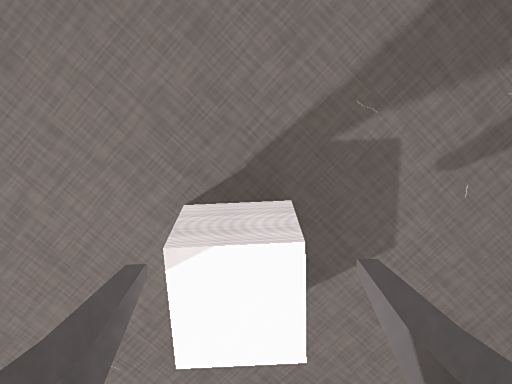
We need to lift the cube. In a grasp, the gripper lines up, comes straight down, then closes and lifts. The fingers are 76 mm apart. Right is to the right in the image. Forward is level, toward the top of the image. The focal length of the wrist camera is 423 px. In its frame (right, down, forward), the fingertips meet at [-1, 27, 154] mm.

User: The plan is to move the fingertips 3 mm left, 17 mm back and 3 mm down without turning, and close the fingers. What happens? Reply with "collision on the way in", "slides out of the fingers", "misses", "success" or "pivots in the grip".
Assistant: success
